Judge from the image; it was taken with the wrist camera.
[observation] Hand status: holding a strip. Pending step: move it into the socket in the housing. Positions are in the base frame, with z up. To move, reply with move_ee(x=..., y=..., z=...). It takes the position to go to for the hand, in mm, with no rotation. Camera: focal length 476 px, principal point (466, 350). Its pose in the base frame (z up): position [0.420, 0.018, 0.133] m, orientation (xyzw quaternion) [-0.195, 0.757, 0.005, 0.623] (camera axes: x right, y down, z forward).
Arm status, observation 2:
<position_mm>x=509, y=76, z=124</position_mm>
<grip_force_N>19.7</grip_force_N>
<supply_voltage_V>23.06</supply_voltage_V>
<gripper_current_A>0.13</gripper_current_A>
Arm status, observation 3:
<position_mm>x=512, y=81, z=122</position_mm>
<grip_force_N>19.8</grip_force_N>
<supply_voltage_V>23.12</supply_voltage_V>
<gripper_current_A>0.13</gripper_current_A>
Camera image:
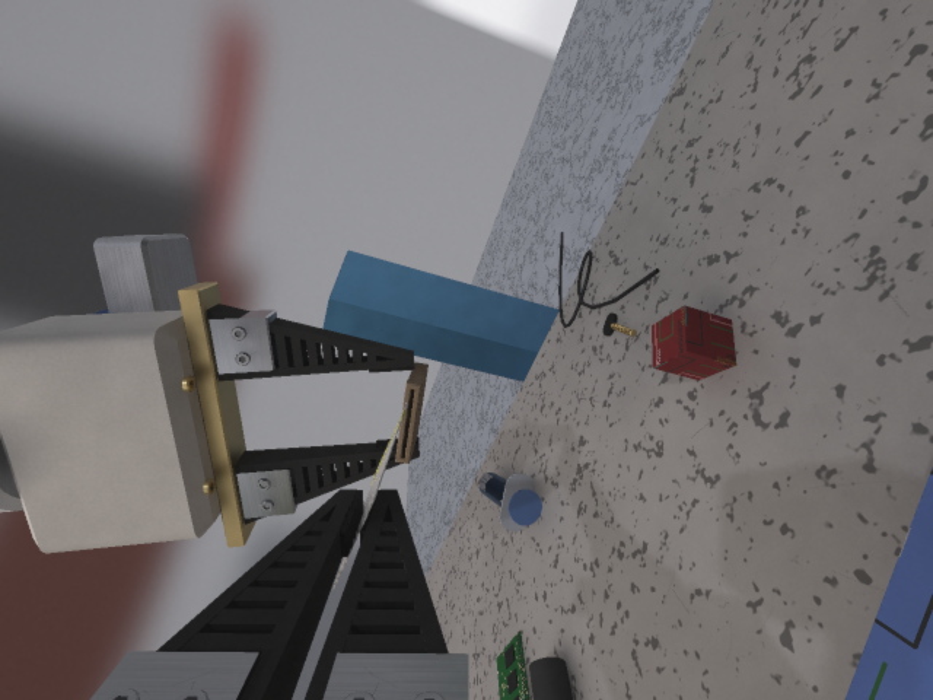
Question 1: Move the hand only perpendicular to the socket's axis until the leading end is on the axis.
move_ee(x=511, y=80, z=119)

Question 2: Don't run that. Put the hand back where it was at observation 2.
move_ee(x=509, y=76, z=124)
